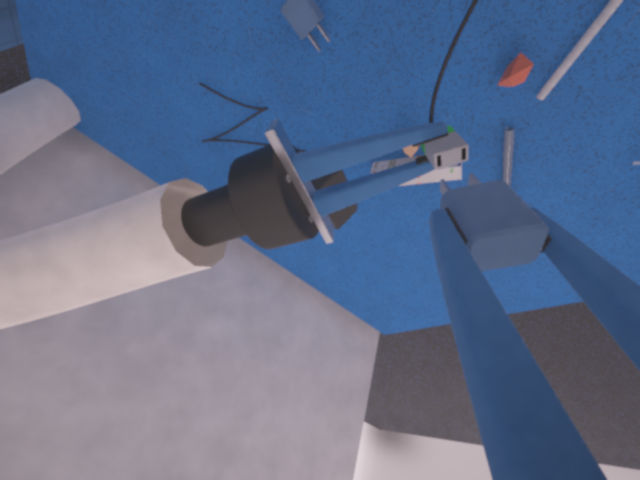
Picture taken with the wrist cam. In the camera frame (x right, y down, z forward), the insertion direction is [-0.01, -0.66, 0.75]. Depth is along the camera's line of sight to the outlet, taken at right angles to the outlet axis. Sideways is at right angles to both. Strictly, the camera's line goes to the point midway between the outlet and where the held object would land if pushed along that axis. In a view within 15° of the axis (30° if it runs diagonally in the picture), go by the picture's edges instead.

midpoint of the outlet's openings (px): (451, 157)
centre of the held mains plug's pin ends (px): (455, 181)
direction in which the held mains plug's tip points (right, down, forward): [-0.01, -0.66, 0.75]
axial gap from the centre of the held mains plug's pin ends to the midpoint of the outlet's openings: 25.8 mm
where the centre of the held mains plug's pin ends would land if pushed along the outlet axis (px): (438, 156)
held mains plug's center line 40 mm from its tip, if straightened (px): (495, 237)
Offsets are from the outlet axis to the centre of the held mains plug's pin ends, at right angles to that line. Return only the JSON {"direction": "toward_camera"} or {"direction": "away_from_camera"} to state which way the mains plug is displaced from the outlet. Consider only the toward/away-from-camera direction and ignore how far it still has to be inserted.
{"direction": "toward_camera"}
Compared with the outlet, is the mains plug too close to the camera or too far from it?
Too close
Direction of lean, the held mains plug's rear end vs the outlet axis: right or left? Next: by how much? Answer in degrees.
0°
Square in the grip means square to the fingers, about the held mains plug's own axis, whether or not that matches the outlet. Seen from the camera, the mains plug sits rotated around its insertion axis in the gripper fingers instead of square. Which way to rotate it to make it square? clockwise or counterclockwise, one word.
clockwise
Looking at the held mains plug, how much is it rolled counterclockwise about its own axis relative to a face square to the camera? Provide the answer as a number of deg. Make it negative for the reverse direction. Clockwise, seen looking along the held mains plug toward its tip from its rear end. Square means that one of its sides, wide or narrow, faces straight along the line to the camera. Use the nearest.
-30
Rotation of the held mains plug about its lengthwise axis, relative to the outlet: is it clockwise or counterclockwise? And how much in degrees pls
clockwise, 5°
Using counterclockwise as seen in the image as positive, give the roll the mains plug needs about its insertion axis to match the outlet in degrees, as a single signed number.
5
